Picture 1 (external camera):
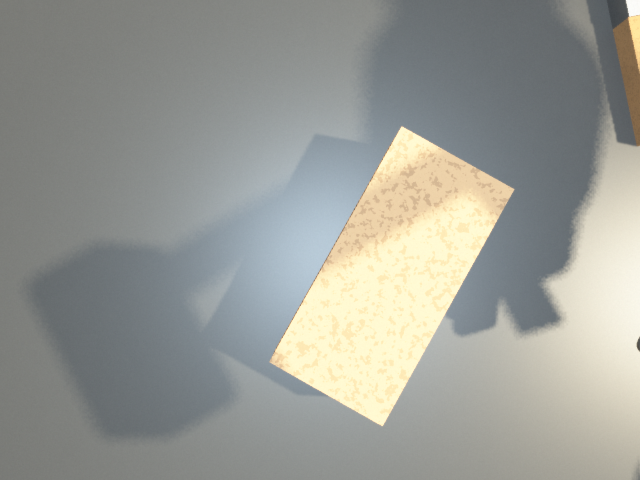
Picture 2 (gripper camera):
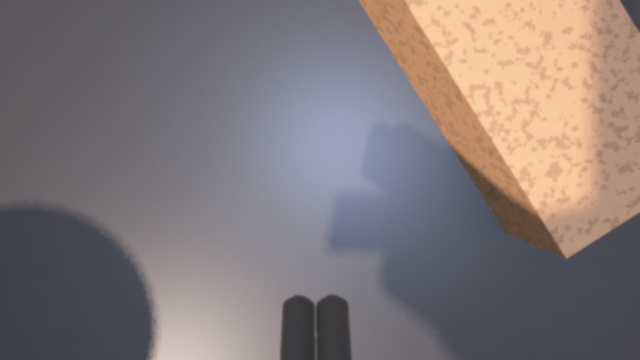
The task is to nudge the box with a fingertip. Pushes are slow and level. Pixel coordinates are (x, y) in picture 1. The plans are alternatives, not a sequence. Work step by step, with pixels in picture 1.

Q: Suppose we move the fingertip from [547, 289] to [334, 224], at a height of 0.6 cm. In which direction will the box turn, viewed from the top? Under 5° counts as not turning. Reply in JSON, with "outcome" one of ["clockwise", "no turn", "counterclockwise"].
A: Center of mass: [385, 273]
Looking along the push, its line passes 1.2 cm right of the center of mass.
Pushing on the right turns it counterclockwise.
Answer: {"outcome": "counterclockwise"}

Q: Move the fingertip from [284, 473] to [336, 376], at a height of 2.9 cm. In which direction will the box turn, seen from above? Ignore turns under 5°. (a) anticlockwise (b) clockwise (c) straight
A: Center of mass: [385, 273]
The line of the push goes through the center of mass.
That leaves almost no lever to turn it.
Answer: c
